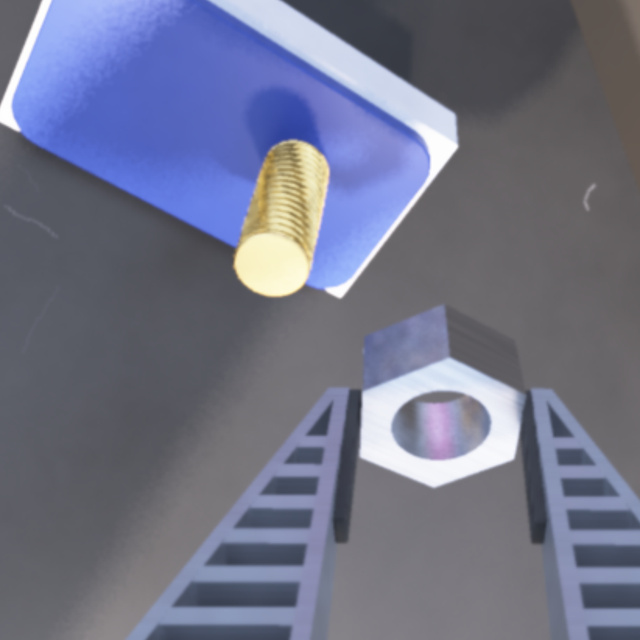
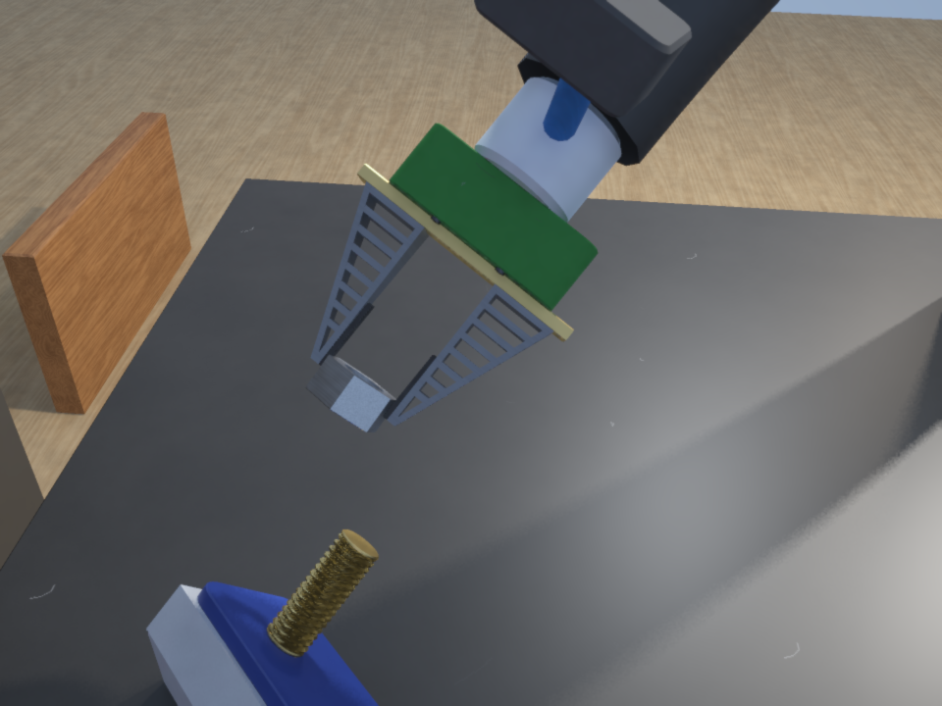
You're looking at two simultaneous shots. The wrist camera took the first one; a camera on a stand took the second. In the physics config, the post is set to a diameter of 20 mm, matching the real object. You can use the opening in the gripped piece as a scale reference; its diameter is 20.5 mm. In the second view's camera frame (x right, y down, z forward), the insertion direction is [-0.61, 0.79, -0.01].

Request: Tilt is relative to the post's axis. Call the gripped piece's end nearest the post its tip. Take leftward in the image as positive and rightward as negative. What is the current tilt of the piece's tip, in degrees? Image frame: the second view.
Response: -2°
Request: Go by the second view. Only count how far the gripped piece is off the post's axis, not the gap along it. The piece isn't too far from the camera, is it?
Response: Yes, it is.
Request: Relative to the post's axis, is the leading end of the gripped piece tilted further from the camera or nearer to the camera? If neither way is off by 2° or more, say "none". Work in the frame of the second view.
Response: none
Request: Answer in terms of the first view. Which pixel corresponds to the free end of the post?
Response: x=271, y=266
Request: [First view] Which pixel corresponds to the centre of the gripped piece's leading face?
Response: x=436, y=370
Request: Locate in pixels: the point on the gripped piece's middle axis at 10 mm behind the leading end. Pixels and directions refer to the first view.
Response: x=439, y=402
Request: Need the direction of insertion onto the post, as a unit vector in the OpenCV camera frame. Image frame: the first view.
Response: [-0.02, -0.61, 0.79]
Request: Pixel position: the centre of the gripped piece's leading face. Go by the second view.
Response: x=340, y=410
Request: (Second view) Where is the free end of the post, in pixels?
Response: x=361, y=543
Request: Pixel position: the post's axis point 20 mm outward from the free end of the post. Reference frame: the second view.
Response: x=390, y=505
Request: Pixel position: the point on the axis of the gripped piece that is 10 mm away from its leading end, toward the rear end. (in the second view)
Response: x=354, y=391
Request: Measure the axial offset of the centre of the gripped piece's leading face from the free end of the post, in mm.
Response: 38.4 mm
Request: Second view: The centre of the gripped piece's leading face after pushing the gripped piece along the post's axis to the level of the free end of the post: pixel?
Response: x=285, y=482
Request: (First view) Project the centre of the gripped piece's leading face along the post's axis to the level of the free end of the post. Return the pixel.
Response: x=434, y=269
